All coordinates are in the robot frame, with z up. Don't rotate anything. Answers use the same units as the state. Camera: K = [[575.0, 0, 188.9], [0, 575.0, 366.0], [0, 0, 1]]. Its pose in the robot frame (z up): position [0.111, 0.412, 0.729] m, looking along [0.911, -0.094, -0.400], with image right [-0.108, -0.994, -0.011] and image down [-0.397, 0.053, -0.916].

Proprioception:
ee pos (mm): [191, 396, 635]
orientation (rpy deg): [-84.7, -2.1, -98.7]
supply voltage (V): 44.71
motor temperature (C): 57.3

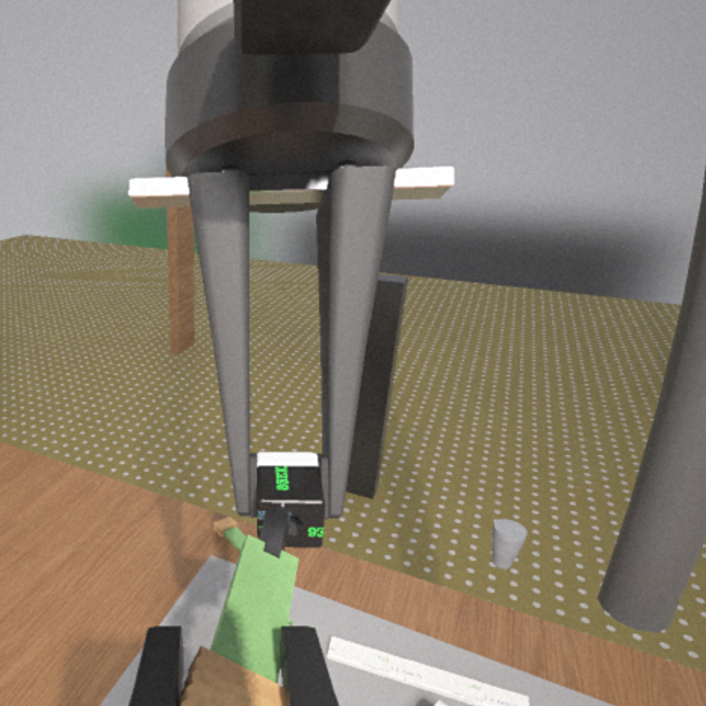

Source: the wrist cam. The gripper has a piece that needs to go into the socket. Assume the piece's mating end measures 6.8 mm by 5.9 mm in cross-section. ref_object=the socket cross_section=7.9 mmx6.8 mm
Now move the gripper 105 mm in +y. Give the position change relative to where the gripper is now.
[0, 105, 0]
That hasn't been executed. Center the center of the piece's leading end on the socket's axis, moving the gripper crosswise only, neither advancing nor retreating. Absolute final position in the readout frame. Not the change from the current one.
[191, 392, 625]
